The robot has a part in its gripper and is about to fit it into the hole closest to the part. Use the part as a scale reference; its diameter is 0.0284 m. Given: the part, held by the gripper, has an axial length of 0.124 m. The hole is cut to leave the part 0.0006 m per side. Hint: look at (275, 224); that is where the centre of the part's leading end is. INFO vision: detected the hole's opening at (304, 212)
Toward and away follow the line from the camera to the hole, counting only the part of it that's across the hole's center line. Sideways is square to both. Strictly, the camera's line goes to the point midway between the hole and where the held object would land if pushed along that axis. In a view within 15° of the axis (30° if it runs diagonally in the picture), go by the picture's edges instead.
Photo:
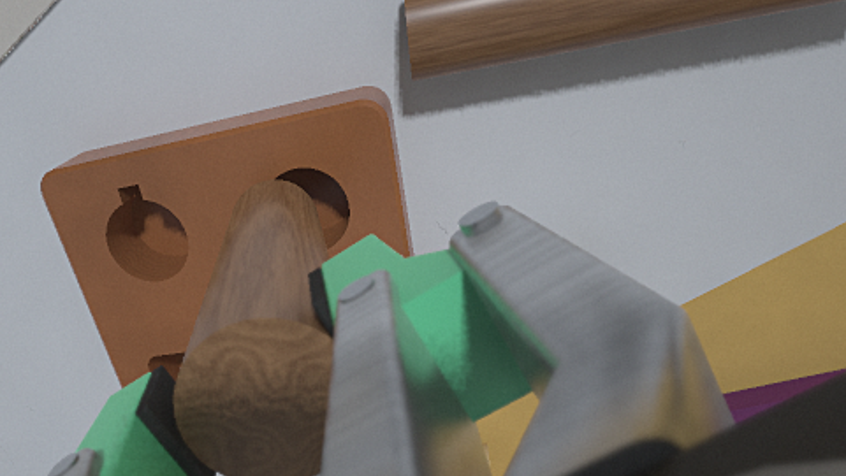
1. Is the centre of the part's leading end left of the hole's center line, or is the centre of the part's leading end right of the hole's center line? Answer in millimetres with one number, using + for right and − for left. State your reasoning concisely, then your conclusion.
Tip at (275, 224), hole at (304, 212)
Gap along the axis ≈ 9.5 mm
Pushed straight in, it lands at (280, 215)
Its miss has a component of 21.5 px left
Scale that way ≈ 3.02 px/mm
Offset = 21.5 / 3.02 = 7.1 mm
Final answer: -7.1
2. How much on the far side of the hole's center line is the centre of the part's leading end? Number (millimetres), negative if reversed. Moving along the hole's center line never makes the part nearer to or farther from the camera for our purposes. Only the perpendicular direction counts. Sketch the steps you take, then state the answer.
Tip at (275, 224), hole at (304, 212)
Gap along the axis ≈ 9.5 mm
Pushed straight in, it lands at (280, 215)
Its miss has a component of 13.3 px farther from the camera
Scale that way ≈ 2.88 px/mm
Offset = 13.3 / 2.88 = 4.6 mm
Final answer: 4.6
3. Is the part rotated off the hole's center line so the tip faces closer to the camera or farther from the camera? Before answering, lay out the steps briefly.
Tip at (275, 224)
50 mm back along its center line: (273, 267)
If it were straight, that would be at (241, 289)
The difference has a component of 31.4 px closer to the camera
At about 3.53 px/mm, that's 31.4 / 3.53 = 8.9 mm
Its rear end leans asin(8.9 / 50) = 10° that way, so its tip points farther from the camera
Final answer: Farther
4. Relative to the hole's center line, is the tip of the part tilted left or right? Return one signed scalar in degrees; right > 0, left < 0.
-6
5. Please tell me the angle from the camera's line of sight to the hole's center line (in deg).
20
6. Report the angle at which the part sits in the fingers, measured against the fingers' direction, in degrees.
0
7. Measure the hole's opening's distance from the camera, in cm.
22.3 cm
